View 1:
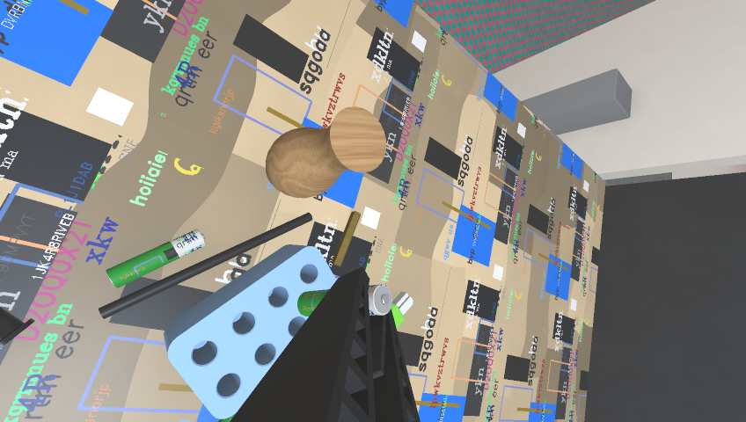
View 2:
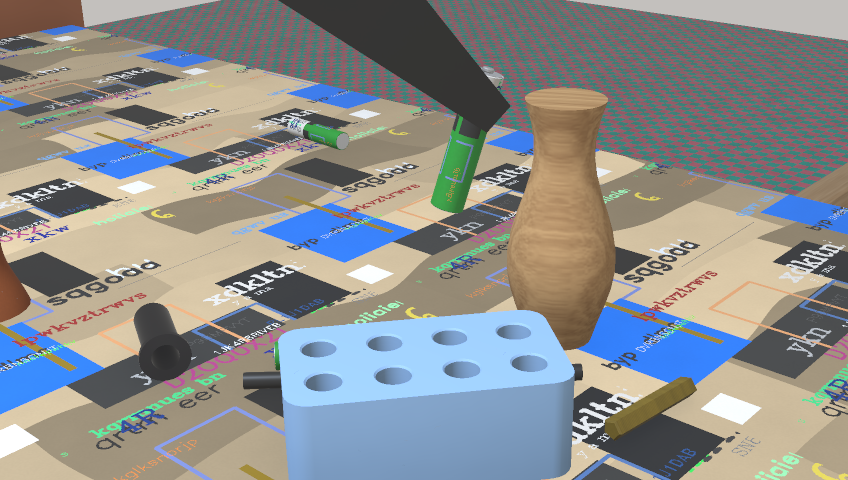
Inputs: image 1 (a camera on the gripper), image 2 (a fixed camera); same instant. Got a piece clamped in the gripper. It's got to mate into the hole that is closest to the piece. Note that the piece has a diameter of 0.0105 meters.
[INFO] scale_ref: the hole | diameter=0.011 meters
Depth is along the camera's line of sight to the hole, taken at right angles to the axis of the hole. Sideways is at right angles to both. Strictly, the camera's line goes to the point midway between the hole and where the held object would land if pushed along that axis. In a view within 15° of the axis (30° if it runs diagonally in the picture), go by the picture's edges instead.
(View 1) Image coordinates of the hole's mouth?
(279, 296)
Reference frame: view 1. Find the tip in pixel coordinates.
(306, 303)
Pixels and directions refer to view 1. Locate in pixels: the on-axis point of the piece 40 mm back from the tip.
(375, 299)
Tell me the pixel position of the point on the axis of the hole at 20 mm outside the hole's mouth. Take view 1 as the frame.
(292, 303)
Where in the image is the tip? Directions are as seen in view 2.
(446, 207)
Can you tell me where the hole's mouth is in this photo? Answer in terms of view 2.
(450, 336)
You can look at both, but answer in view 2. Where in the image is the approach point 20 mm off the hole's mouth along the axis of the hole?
(449, 280)
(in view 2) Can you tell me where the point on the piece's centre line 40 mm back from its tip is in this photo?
(483, 84)
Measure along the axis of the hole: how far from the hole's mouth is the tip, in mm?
42.8 mm
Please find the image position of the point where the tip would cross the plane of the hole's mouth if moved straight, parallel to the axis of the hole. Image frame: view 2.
(447, 329)
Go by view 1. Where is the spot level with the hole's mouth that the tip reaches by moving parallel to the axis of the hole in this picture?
(274, 289)
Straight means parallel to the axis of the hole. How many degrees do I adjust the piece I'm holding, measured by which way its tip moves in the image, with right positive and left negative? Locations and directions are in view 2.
17°
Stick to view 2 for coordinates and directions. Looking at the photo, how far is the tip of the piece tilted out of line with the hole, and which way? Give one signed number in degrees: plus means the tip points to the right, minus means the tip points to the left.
-17°
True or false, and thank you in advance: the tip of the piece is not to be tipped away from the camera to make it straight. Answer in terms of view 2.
False
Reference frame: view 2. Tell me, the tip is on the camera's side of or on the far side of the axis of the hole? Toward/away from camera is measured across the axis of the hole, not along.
Far side
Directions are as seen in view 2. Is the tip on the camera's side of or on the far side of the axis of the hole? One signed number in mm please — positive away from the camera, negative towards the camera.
+4.7
